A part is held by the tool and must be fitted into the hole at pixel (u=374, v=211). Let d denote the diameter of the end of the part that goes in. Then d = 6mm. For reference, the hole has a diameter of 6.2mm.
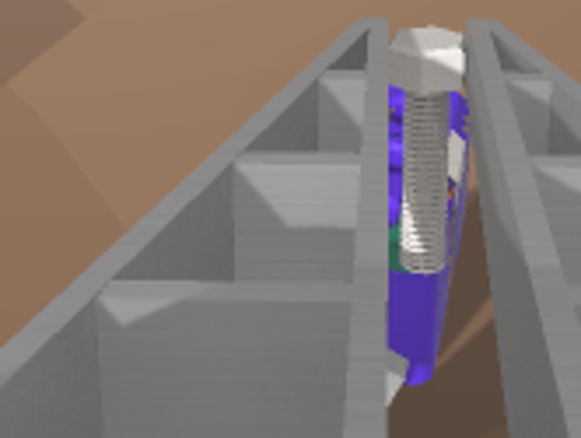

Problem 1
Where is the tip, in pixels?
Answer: [423, 263]

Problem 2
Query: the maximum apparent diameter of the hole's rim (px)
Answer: 45 px

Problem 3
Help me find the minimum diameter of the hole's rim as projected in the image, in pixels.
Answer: 28 px

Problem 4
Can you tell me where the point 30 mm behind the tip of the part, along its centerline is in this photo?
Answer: [428, 45]

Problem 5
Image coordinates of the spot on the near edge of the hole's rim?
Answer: [373, 225]

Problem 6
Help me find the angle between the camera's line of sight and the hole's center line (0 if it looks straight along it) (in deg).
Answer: 52°

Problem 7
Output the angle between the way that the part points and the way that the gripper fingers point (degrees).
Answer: 90°

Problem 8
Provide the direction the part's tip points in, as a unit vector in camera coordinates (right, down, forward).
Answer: [-0.01, 0.96, 0.29]

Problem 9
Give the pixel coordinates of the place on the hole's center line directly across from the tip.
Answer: [374, 207]

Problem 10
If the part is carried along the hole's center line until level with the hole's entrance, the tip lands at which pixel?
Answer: [423, 267]

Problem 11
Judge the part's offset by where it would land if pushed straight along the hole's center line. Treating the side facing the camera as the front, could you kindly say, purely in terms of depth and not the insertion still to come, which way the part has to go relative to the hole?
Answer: Toward the back

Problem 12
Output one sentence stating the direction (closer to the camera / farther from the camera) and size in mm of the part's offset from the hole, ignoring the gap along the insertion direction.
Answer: The part is 11.2 mm closer to the camera.

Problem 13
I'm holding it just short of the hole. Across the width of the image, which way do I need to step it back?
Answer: To the left.

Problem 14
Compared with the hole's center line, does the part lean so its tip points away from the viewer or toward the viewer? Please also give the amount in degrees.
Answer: toward, 11°

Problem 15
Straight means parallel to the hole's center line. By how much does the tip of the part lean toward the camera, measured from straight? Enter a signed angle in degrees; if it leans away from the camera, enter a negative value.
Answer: 11°
